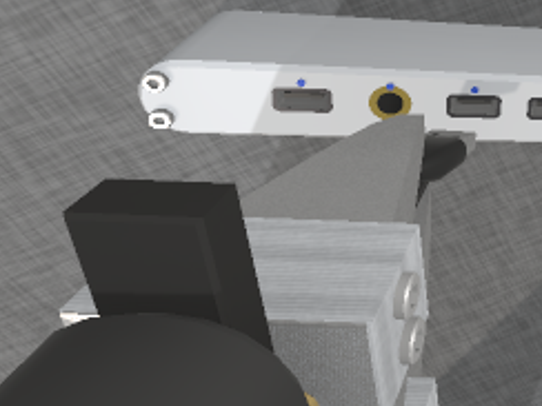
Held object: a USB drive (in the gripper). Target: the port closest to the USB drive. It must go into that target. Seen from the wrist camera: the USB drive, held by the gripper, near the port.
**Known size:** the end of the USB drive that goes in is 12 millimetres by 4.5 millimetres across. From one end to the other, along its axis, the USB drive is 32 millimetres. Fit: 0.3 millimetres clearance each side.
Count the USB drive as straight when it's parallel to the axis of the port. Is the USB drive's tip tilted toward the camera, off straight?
No.
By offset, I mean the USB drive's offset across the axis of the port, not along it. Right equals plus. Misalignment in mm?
-3.6 mm
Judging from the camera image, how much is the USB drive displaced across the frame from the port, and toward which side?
3.6 mm toward the left
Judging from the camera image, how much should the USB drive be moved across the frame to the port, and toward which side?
3.6 mm toward the right
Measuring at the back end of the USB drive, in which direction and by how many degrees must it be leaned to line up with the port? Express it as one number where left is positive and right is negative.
-18°
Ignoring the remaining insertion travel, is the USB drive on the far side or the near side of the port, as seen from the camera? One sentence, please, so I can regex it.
It is on the far side.
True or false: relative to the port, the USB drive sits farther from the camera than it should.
True
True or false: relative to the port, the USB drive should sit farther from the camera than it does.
False
